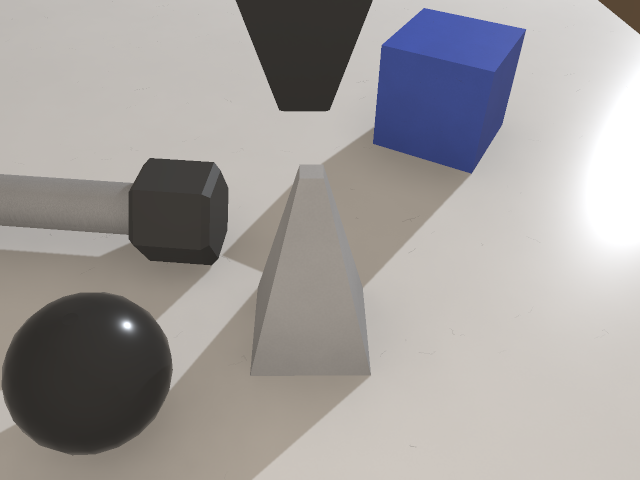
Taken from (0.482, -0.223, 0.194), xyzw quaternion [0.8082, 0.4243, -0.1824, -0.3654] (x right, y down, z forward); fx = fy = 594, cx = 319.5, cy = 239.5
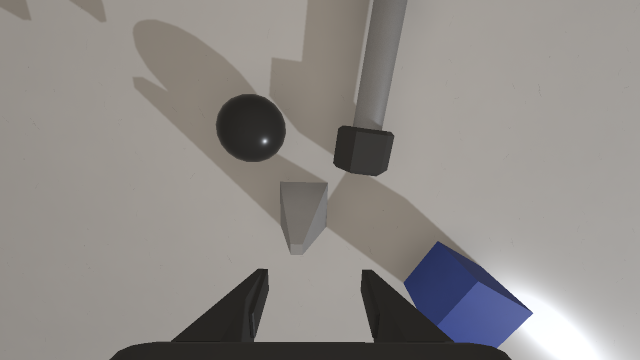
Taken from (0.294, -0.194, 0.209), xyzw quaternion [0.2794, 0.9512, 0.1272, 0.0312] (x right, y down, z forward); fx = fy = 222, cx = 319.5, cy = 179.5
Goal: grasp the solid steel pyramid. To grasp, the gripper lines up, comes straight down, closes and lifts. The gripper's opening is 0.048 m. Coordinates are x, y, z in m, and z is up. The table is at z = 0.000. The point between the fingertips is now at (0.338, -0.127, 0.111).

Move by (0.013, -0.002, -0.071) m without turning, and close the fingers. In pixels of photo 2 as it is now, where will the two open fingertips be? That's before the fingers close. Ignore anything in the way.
(271, 226) and (329, 226)

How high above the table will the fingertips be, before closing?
0.041 m

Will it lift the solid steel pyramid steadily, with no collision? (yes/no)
yes

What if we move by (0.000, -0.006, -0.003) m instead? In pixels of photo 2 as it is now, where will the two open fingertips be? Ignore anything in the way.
(262, 267) and (354, 267)

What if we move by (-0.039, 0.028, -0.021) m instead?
(355, 258) and (432, 259)

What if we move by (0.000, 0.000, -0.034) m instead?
(279, 243) and (351, 244)

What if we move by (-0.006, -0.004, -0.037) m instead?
(283, 232) and (354, 232)
